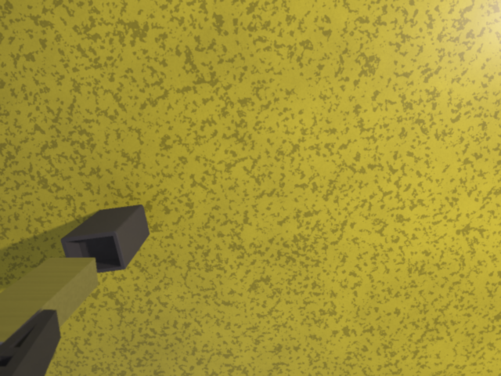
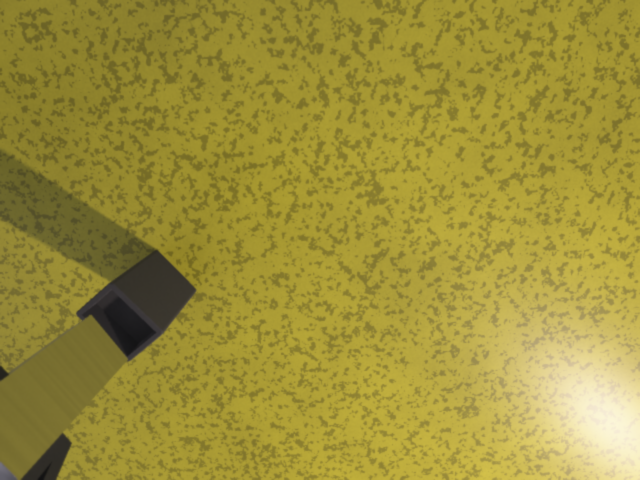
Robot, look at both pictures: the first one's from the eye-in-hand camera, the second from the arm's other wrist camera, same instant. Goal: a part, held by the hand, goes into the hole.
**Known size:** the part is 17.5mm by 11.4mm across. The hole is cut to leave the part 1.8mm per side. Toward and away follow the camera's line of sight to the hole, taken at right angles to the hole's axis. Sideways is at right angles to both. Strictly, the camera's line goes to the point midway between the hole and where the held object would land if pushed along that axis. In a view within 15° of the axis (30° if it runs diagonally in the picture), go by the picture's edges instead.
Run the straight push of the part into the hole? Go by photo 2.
No. Twist the part 7° anticlockwise, as seen from its rear end. Then slide it straight in.
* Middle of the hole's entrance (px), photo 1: [93, 254]
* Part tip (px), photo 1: [74, 271]
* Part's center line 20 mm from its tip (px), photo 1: [40, 301]
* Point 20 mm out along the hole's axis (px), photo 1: [68, 279]
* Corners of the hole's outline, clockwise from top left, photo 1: [64, 241], [113, 235], [121, 266], [74, 272]
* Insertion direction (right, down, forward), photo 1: [-0.03, -0.26, 0.97]
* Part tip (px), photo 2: [95, 346]
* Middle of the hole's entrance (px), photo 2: [119, 323]
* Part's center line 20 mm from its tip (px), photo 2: [52, 385]
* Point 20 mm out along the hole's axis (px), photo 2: [85, 356]
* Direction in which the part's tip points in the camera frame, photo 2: [0.00, -0.23, 0.97]
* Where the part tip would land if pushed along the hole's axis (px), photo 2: [120, 322]
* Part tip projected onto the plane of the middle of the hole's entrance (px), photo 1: [92, 252]
